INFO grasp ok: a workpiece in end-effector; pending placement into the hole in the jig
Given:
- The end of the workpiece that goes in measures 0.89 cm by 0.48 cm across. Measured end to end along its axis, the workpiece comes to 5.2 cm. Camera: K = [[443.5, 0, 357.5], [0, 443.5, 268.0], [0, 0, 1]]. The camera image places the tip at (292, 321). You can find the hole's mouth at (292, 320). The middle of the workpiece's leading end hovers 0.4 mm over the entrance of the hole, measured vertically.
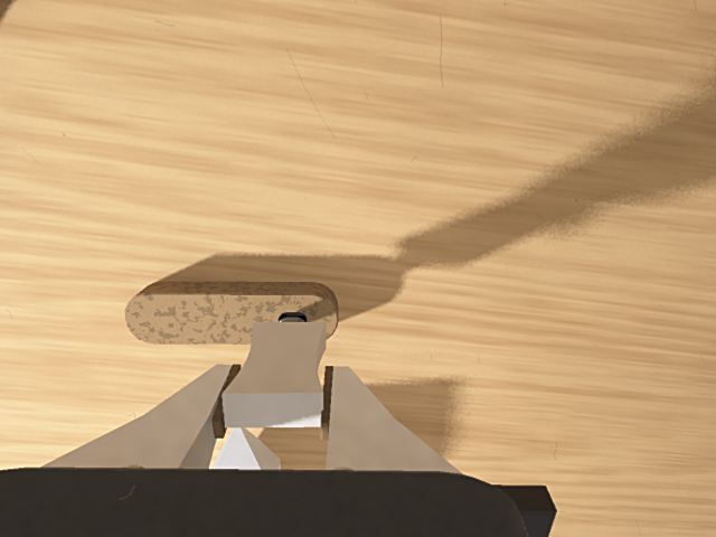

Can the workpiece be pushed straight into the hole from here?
Yes. It's lined up and straight, so slide it straight in.
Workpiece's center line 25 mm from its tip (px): (285, 355)
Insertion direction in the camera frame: [-0.05, -0.29, 0.95]
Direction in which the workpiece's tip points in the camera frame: [-0.05, -0.29, 0.95]
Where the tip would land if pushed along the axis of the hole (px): (292, 320)
